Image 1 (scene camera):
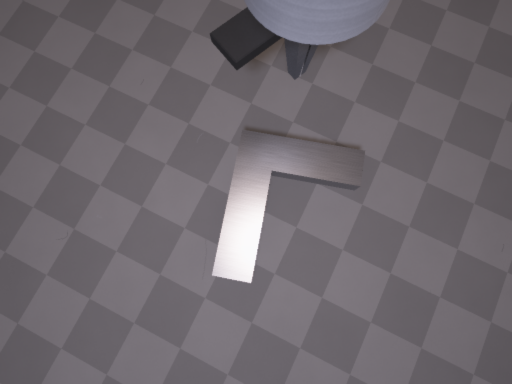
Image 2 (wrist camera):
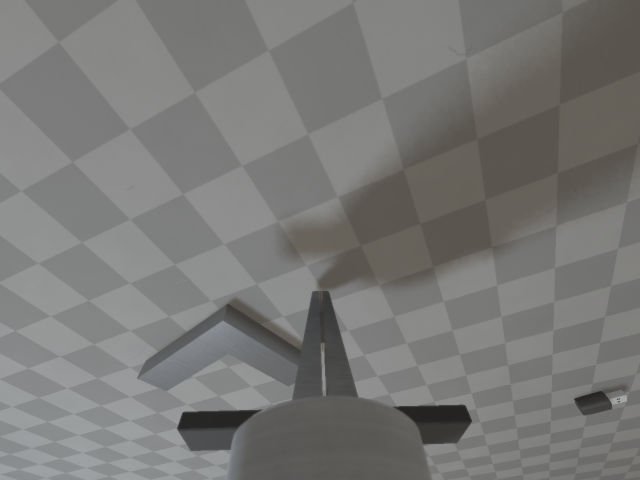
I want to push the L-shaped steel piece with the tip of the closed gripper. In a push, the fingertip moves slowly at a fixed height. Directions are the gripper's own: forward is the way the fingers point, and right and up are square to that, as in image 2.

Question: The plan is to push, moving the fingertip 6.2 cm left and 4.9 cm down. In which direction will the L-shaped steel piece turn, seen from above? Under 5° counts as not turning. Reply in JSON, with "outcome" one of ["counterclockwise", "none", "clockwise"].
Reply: {"outcome": "none"}

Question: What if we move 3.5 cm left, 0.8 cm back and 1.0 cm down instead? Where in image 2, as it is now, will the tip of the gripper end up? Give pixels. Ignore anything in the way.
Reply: [252, 320]
